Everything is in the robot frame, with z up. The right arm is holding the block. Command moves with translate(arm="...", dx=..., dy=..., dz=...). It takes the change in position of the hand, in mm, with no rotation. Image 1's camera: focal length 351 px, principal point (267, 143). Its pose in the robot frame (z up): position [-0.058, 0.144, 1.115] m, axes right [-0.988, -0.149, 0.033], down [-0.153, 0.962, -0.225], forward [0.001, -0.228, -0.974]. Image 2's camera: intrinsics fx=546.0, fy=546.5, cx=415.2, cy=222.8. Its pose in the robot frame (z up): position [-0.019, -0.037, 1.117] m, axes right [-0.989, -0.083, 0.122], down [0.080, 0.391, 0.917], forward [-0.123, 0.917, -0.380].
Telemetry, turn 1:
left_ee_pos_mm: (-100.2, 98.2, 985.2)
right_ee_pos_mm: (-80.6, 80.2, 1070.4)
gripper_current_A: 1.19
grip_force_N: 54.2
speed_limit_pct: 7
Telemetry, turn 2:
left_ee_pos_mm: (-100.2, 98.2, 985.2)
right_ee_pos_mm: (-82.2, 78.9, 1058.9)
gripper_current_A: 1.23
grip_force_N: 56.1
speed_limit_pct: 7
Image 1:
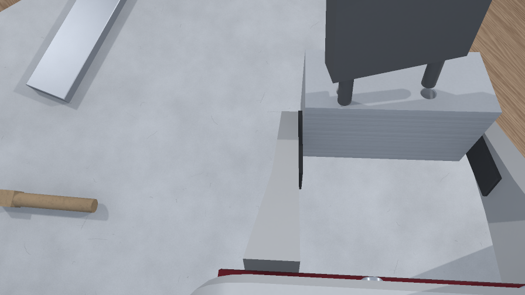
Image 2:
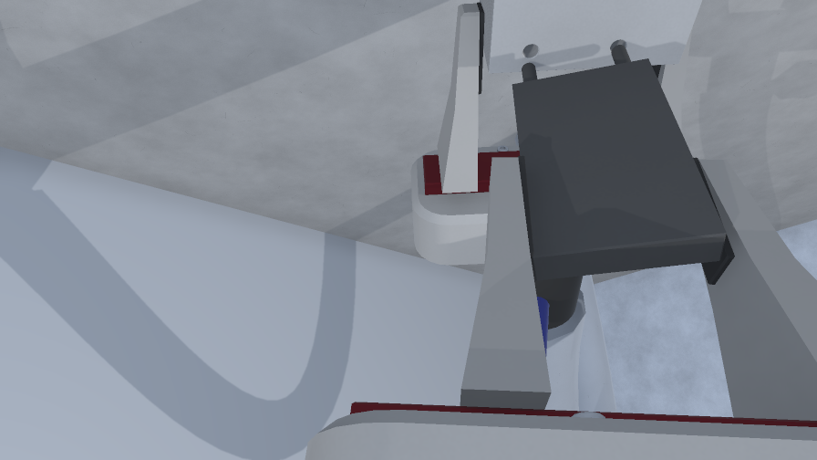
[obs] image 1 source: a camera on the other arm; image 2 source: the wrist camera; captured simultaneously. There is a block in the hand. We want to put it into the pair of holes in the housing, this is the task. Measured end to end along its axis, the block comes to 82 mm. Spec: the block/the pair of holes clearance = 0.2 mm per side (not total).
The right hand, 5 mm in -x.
translate(arm="right", dx=-5.0, dy=0.0, dz=0.0)
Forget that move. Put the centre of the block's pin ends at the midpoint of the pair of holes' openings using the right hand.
translate(arm="right", dx=-0.7, dy=-1.6, dz=-2.5)
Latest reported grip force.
56.1 N
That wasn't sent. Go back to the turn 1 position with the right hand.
translate(arm="right", dx=1.6, dy=1.3, dz=11.5)
